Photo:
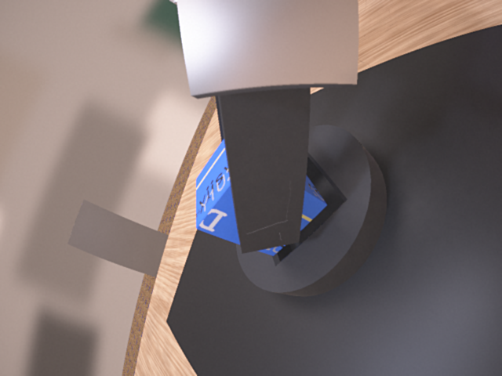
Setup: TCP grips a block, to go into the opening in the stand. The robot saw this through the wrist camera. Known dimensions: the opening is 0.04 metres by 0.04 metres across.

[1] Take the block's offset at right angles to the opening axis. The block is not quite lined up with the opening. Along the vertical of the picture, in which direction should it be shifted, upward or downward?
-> Upward

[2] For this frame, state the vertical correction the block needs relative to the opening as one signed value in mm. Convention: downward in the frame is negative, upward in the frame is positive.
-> +3 mm
